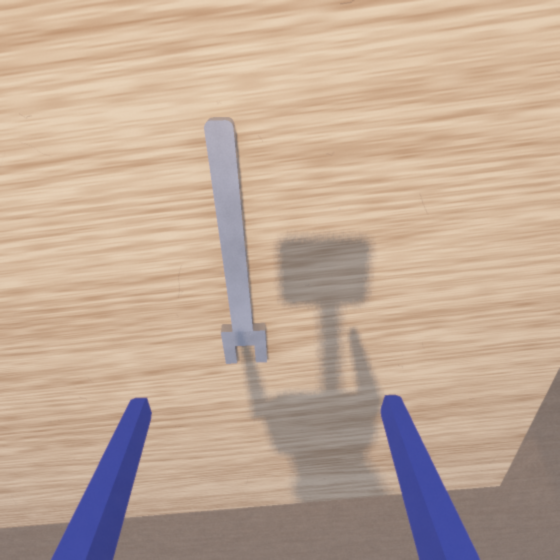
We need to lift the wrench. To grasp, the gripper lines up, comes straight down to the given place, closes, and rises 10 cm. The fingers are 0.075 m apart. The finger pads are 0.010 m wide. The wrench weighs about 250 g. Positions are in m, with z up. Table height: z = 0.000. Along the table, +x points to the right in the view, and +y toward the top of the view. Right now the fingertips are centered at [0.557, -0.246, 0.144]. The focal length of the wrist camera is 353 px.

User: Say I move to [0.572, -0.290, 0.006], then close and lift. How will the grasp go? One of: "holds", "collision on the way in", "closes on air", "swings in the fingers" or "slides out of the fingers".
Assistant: collision on the way in
